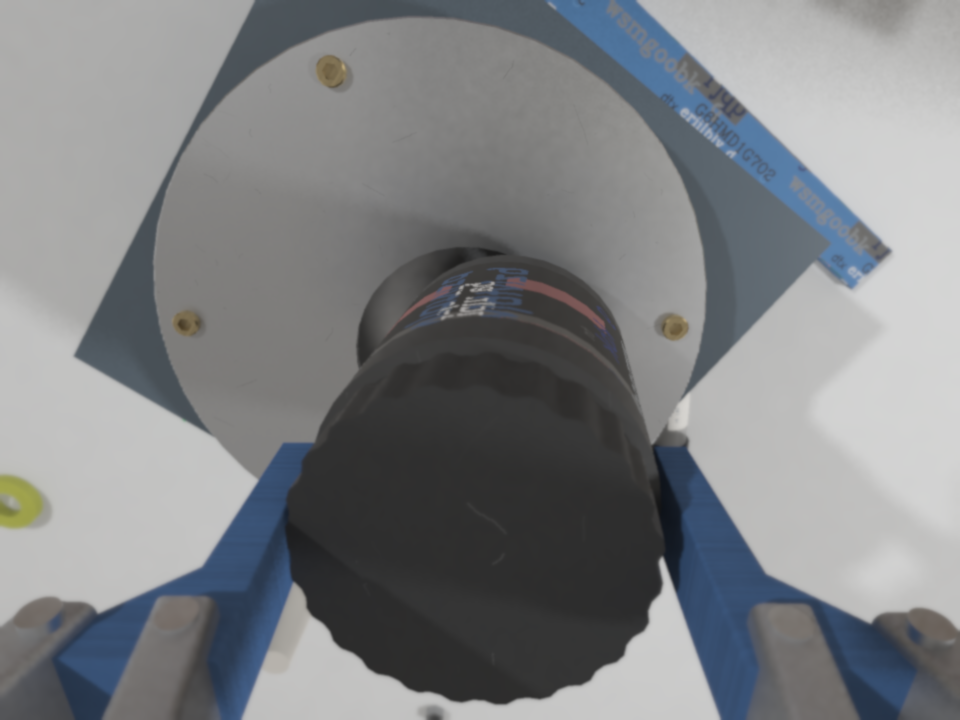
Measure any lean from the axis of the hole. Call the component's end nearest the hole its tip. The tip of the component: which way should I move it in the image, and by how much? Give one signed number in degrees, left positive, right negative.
6°
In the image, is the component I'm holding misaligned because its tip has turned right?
Yes
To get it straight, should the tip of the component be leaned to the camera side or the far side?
Lean it 2° to the camera side.
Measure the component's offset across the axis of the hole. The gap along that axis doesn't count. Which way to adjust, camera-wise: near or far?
Far.
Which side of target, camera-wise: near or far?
Near.
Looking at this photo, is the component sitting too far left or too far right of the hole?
It's sitting too far right.
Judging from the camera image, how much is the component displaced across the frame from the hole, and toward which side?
10.7 mm toward the right
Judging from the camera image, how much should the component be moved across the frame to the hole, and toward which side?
10.7 mm toward the left
